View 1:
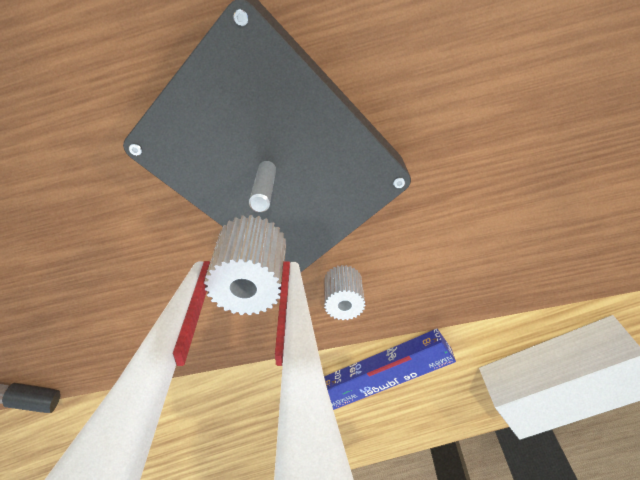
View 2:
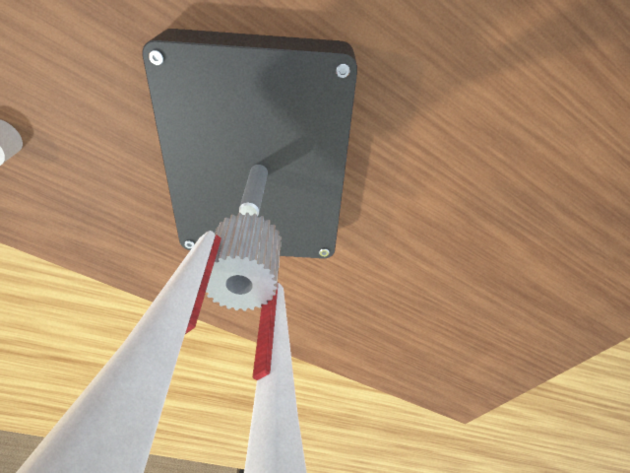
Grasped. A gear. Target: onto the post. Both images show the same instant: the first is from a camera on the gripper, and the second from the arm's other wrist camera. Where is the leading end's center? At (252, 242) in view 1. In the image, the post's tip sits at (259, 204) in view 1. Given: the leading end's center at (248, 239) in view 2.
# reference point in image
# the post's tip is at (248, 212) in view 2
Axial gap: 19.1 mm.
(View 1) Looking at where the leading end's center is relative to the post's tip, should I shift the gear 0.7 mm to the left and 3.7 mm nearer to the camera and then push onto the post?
No. Tilt the gear's back end 2.3 deg nearer to the camera, pivoting on its leading end. Then make that move, and slide it straight on.
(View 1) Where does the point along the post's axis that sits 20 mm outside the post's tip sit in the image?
(252, 234)
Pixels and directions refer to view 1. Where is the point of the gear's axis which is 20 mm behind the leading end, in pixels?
(244, 285)
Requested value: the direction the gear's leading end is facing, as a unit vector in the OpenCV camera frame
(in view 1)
[-0.01, -0.60, 0.80]
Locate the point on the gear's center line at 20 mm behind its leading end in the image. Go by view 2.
(239, 281)
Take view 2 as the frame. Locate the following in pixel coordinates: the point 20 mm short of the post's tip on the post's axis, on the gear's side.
(239, 246)
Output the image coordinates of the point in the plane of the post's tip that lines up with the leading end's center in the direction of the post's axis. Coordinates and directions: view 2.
(256, 207)
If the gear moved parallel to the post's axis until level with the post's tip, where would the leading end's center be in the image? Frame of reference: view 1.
(259, 213)
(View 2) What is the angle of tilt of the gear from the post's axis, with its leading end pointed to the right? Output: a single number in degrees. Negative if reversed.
-1.2
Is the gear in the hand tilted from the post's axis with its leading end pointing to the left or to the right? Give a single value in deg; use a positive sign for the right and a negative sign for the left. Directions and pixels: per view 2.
-1.2
